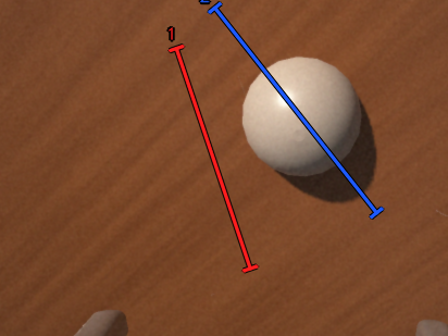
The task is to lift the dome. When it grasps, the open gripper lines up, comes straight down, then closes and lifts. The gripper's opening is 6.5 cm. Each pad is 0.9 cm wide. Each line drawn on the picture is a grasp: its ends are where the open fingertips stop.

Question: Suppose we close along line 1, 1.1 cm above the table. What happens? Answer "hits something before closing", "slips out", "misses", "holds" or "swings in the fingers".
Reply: misses
